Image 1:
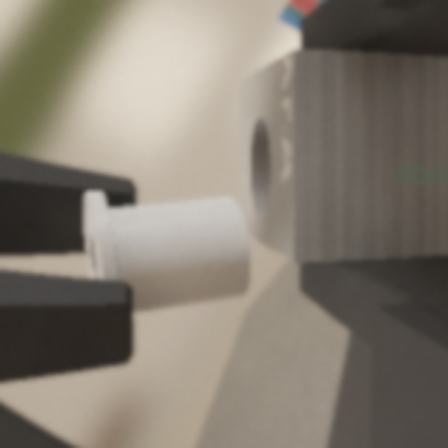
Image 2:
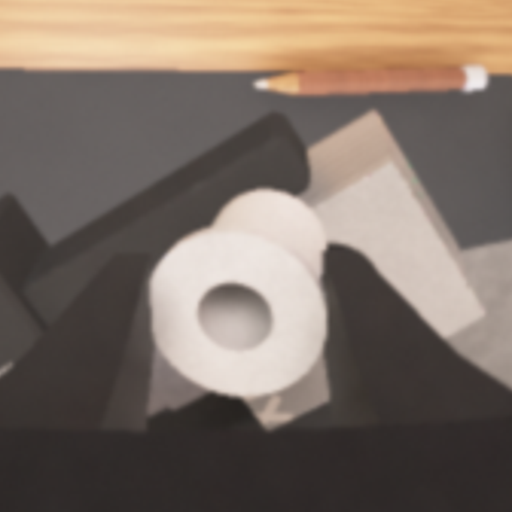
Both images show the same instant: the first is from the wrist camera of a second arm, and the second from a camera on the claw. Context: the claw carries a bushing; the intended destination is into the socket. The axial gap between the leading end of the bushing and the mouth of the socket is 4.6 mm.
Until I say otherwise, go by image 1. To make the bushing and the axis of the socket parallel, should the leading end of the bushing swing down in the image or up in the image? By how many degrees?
Down, 5°
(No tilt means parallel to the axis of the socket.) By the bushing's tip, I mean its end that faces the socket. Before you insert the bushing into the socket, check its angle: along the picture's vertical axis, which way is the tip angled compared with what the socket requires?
Up
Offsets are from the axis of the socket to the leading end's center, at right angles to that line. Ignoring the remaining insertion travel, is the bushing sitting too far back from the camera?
No.
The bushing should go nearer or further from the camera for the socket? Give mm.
Further, 1.0 mm.
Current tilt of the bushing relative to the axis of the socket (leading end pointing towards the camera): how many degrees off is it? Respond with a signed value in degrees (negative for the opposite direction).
-8
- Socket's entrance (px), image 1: (259, 167)
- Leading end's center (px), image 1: (233, 247)
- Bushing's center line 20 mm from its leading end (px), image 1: (105, 263)
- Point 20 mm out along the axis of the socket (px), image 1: (132, 167)
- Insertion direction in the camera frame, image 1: [0.96, 0.00, 0.29]
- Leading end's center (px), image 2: (268, 245)
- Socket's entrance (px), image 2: (327, 293)
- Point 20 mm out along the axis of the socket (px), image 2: (332, 361)
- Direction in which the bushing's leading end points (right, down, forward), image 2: [0.20, -0.24, 0.95]
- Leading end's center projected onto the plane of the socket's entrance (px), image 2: (269, 232)
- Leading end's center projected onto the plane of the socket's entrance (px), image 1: (262, 246)
